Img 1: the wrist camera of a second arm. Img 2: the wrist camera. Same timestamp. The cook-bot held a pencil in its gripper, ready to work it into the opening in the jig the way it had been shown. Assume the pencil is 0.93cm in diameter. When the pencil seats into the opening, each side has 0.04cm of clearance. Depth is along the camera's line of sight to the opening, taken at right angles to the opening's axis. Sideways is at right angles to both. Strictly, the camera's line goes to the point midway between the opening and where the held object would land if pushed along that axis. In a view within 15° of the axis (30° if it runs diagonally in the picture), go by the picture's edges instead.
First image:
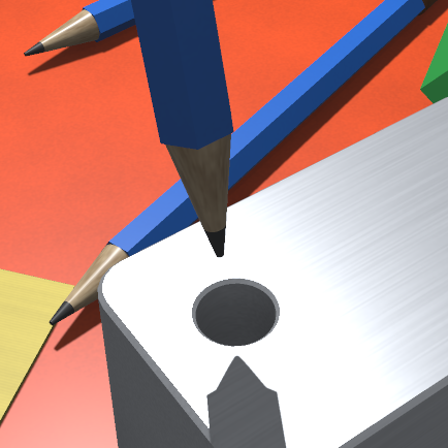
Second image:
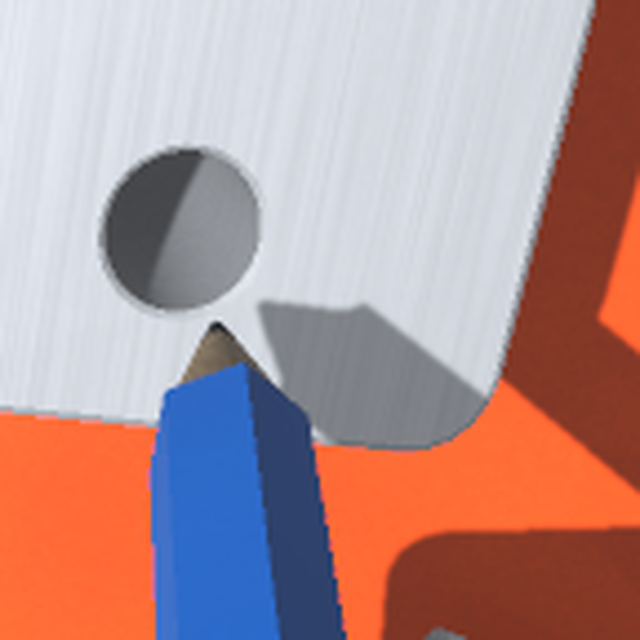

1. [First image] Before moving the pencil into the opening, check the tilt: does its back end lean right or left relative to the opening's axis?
Left
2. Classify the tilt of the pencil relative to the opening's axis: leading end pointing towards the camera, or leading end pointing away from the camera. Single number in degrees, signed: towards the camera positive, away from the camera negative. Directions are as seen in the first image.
7
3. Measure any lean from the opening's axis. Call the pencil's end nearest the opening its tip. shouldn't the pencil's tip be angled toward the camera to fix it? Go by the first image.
no
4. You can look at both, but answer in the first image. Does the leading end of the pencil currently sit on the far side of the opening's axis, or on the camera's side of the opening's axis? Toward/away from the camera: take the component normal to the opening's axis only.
Camera's side
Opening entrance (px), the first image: (235, 311)
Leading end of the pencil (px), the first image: (220, 255)
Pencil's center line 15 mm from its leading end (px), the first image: (200, 151)
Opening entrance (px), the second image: (184, 234)
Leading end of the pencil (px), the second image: (216, 328)
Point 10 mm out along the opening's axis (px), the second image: (216, 284)
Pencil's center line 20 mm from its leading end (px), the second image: (229, 453)
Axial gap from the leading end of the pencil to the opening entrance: 12 mm
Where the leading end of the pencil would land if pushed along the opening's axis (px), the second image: (179, 267)
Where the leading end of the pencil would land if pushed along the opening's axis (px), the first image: (222, 319)
